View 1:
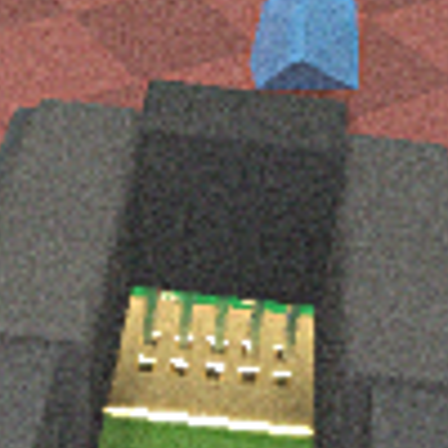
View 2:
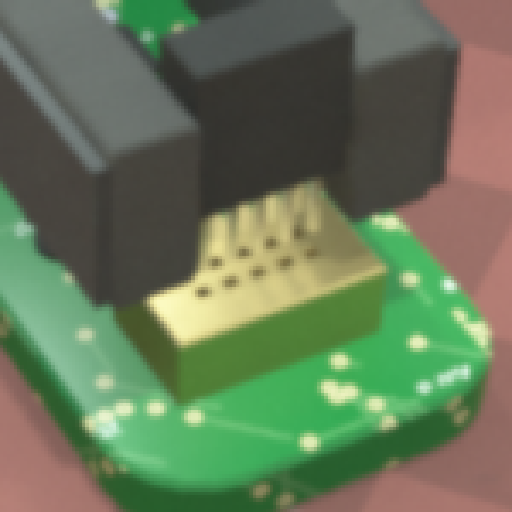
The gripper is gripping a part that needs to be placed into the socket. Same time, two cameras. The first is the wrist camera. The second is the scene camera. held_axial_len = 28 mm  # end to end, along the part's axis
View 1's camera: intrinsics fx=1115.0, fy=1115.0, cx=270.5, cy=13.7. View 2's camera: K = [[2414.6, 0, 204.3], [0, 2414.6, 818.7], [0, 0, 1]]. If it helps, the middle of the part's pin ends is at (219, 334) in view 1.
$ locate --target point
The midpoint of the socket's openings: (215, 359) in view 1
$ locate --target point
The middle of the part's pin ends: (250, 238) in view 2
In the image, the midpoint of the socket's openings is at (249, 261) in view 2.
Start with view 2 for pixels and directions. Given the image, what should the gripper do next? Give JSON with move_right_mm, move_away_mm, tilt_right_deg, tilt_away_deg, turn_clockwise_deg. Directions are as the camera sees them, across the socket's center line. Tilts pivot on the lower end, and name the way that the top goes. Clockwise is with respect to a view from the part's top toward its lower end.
{"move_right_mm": 0.0, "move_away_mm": 0.1, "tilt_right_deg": 0, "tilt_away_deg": 0, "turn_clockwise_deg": 0}

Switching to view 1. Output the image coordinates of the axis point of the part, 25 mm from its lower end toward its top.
(243, 134)

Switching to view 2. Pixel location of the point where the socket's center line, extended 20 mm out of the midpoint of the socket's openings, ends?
(255, 115)

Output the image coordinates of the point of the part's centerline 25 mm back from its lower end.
(257, 49)

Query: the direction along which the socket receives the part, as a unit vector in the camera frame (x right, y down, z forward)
[-0.02, 0.58, 0.81]

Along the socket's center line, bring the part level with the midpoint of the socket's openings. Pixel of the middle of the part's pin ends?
(249, 262)

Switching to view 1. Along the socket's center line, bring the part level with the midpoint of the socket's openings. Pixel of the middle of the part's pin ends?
(216, 358)
